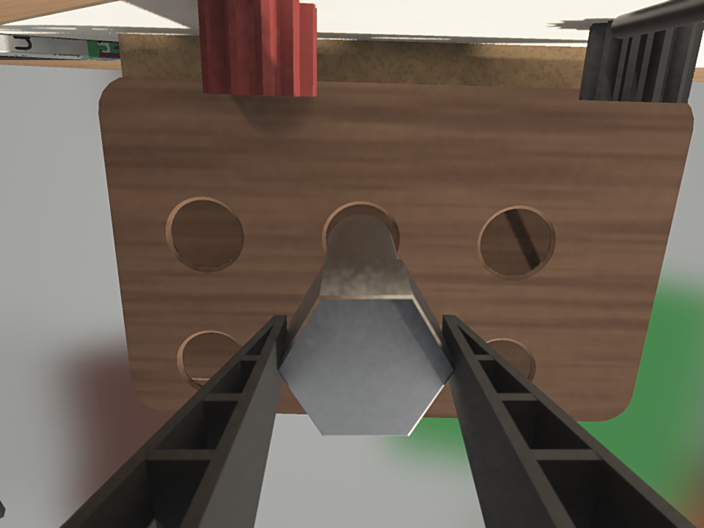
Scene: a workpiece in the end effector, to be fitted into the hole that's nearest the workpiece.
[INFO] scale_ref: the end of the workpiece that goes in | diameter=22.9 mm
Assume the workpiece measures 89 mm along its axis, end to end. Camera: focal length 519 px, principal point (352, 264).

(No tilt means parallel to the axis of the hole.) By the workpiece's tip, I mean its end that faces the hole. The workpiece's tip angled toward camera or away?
away
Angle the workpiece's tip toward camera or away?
toward
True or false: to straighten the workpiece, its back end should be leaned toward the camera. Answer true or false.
false
